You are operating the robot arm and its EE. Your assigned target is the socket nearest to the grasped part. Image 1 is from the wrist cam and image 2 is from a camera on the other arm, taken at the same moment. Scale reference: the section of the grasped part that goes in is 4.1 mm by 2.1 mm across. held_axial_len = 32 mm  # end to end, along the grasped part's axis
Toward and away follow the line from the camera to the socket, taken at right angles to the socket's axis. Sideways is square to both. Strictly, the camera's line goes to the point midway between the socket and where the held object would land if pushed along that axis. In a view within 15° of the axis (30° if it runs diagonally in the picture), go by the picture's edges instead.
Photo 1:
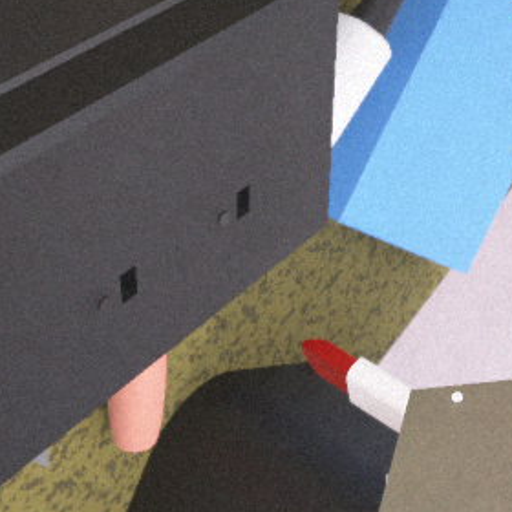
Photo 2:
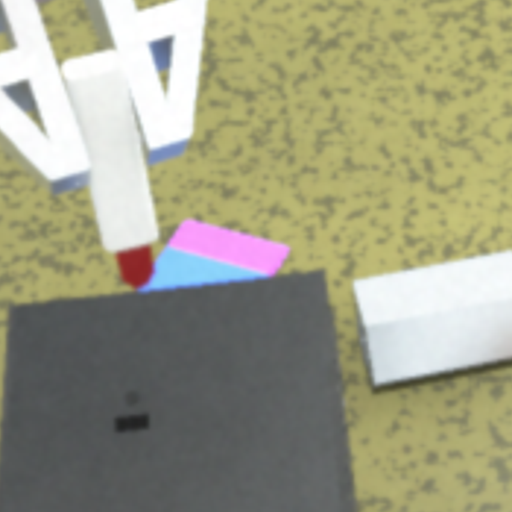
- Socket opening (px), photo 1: (128, 284)
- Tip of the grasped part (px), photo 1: (304, 346)
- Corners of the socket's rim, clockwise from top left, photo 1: (119, 276), (135, 265), (137, 293), (122, 304)
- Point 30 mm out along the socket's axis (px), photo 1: (322, 405)
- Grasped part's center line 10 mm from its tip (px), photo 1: (376, 392)
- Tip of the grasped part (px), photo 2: (140, 285)
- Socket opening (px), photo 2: (131, 423)
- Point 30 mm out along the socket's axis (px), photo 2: (87, 260)
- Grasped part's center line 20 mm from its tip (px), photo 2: (111, 152)
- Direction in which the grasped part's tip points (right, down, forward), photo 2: [0.03, 0.69, 0.72]
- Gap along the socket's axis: 26 mm
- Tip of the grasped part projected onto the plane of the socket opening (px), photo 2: (174, 425)
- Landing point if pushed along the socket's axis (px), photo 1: (133, 244)
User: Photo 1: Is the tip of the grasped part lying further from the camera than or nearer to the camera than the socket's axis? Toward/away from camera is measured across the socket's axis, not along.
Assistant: Nearer
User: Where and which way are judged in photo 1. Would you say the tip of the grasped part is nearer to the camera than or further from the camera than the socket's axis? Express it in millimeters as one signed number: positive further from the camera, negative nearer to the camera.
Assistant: -4
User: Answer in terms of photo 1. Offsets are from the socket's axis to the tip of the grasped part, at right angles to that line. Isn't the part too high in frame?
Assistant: Yes
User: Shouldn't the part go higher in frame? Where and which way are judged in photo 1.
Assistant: No
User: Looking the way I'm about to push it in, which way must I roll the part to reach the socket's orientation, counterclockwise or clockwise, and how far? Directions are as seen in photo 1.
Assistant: Clockwise, 12°.
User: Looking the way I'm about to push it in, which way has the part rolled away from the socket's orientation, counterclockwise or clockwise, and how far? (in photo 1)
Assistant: Counterclockwise, 12°.
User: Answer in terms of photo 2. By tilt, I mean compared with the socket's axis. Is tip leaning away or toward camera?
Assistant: toward
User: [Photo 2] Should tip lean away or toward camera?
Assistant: away
